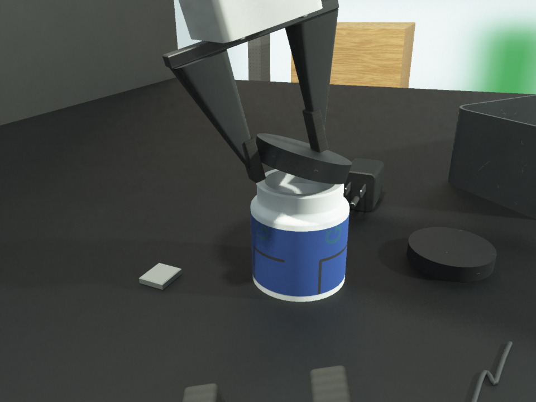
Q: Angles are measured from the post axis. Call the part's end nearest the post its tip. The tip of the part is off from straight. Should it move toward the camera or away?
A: away
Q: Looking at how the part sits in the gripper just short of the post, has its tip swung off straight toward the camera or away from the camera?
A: Its tip has swung 9° toward the camera.
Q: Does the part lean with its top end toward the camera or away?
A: away
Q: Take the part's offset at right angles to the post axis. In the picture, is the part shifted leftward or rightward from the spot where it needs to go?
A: It's shifted leftward.
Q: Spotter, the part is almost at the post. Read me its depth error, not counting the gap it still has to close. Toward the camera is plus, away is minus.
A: +8 mm
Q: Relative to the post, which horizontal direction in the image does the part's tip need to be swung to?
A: Right
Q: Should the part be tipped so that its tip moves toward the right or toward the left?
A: Its tip should move toward the right.
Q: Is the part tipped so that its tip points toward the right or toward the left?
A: Its tip points toward the left.
